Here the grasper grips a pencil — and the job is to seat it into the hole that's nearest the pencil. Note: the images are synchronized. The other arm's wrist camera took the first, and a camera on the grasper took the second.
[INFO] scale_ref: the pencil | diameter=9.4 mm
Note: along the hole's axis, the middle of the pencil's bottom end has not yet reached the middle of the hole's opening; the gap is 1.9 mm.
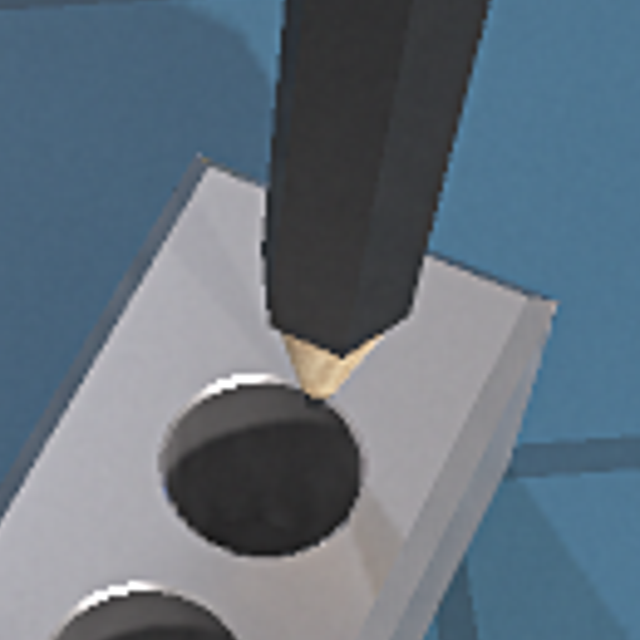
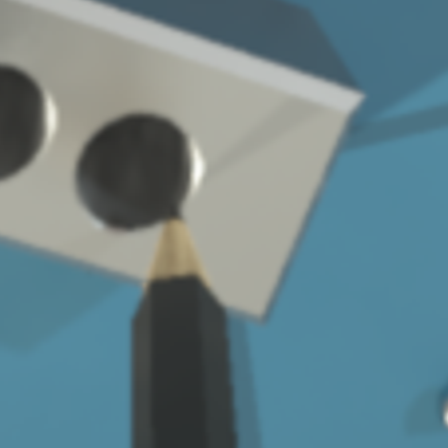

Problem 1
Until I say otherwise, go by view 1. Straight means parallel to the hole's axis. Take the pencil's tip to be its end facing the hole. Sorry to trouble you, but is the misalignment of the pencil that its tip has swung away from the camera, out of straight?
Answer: Yes
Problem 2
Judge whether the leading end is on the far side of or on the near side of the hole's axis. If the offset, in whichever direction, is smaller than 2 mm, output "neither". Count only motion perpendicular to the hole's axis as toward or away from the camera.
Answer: Far side
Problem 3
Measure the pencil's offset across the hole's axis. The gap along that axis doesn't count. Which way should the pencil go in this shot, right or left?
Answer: It should go left.
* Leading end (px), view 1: [314, 403]
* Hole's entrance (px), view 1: [263, 465]
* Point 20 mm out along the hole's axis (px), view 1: [282, 298]
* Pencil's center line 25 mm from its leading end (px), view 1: [341, 248]
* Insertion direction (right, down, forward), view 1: [0.00, 0.42, 0.91]
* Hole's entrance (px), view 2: [137, 173]
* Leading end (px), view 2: [174, 208]
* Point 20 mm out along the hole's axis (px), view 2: [174, 276]
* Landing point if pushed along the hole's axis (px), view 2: [170, 198]
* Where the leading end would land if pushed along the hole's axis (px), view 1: [312, 418]
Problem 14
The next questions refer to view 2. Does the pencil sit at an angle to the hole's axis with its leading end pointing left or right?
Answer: Right
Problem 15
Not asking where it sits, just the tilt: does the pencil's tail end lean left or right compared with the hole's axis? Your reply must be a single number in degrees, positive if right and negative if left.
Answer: -10
